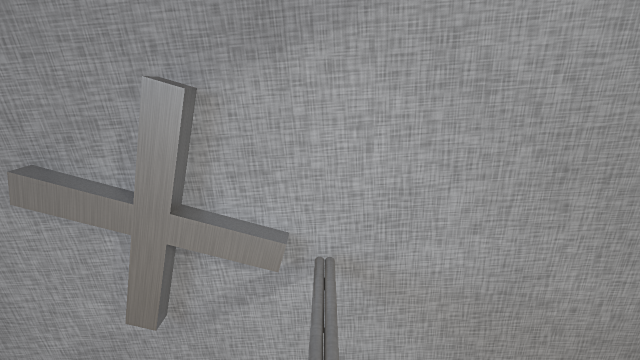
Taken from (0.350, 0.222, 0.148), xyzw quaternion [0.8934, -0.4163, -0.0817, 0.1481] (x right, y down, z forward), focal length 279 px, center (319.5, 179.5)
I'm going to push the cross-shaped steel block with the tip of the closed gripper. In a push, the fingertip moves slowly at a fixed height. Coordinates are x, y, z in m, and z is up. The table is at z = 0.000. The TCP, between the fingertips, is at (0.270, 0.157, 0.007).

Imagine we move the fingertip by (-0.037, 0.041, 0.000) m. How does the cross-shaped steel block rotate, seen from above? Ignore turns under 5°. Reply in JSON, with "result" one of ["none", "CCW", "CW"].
{"result": "CW"}

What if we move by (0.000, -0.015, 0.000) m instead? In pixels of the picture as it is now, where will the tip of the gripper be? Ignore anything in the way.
(343, 277)

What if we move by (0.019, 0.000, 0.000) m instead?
(346, 243)
